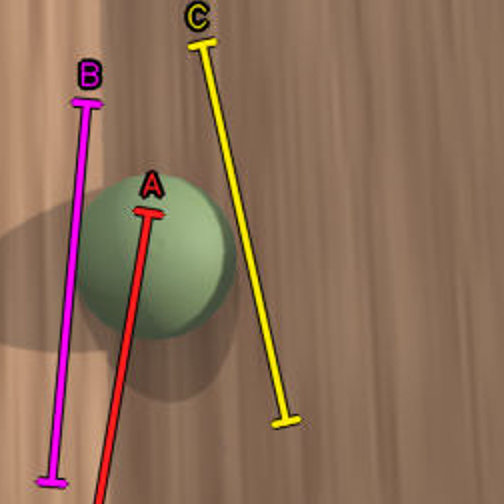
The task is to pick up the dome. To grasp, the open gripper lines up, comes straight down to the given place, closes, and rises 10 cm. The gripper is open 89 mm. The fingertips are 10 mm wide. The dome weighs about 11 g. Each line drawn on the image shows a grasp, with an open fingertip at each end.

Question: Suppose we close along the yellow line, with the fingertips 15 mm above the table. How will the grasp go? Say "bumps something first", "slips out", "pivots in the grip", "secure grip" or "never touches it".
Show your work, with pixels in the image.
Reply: Open fingertips: [202, 44] and [286, 421]
Way in: clear.
Between the pads: nothing. They close 1 mm to the side of it.
Answer: never touches it
